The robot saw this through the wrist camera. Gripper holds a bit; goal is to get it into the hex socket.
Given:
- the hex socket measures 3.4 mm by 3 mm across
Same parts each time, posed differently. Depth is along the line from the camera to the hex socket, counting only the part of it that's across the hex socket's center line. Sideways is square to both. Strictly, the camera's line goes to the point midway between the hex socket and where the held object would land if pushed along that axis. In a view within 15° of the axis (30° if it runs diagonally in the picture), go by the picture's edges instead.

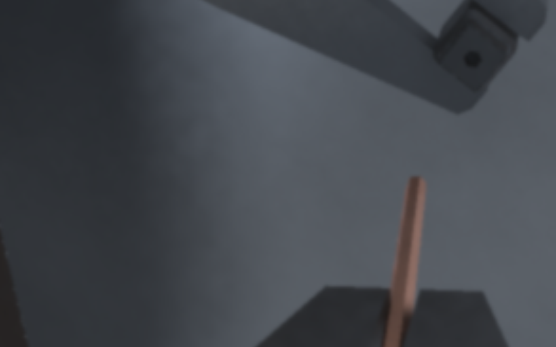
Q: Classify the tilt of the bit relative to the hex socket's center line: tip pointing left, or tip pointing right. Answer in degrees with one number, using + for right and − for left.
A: -3
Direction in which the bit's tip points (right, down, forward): [-0.05, -0.26, 0.96]

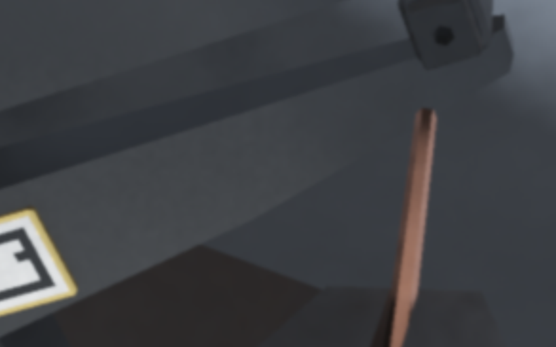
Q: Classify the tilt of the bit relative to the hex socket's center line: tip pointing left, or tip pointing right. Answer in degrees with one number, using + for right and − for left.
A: 0
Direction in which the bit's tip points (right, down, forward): [-0.02, -0.47, 0.88]

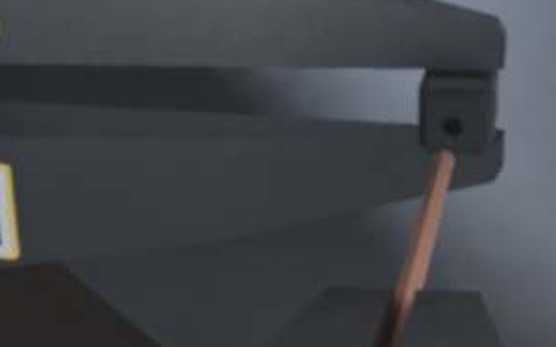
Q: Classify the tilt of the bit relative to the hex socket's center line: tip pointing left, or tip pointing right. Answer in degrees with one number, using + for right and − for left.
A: 0
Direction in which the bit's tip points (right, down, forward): [0.02, -0.34, 0.94]

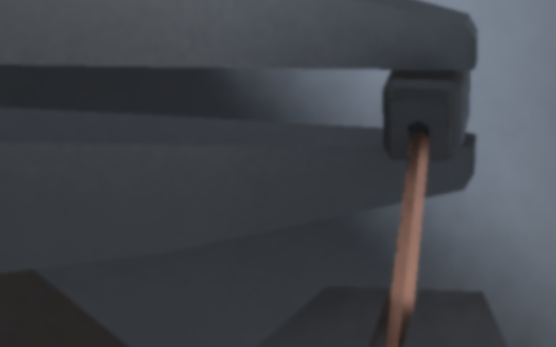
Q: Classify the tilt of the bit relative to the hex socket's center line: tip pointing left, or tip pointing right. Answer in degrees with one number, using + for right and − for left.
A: -4
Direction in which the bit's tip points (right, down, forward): [-0.04, -0.40, 0.92]

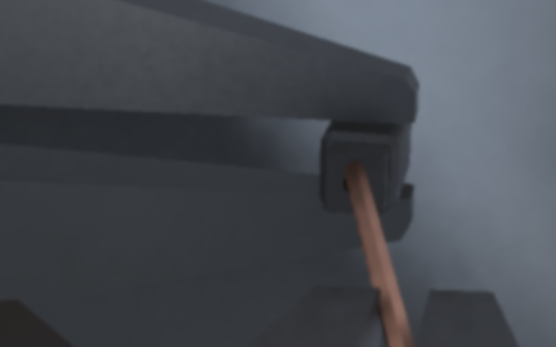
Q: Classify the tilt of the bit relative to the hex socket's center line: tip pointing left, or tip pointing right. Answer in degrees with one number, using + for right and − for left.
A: -11
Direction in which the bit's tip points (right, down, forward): [-0.21, -0.31, 0.93]

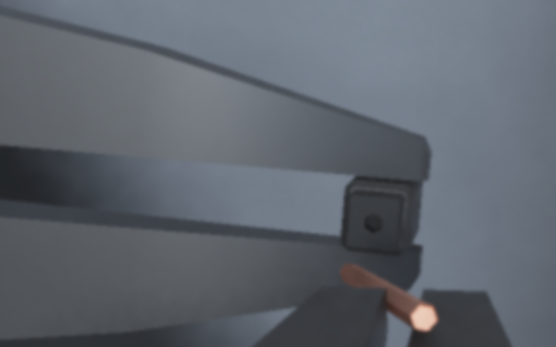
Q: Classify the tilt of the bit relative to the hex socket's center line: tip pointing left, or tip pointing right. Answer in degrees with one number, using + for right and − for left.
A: -14
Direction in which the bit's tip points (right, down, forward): [-0.25, 0.01, 0.97]

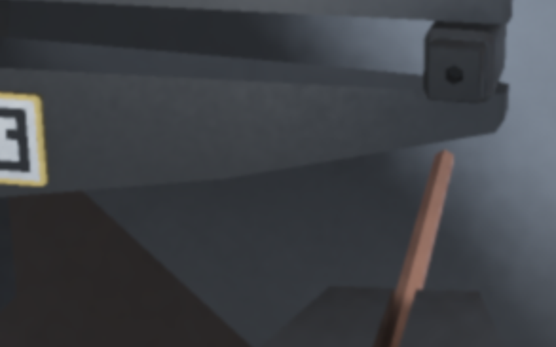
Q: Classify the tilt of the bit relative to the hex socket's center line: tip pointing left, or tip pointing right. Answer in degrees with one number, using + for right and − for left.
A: -4
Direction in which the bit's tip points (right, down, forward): [0.02, -0.34, 0.94]

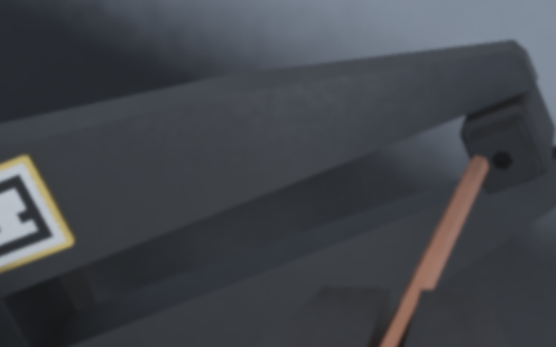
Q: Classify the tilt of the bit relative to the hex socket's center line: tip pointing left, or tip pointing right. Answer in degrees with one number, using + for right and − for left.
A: 3
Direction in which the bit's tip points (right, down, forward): [0.11, -0.32, 0.94]
